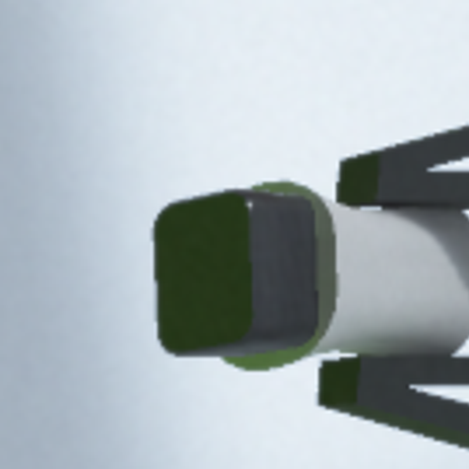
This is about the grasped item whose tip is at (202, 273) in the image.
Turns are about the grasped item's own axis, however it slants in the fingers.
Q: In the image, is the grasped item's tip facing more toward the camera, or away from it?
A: toward
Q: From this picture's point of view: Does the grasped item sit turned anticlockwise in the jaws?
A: yes
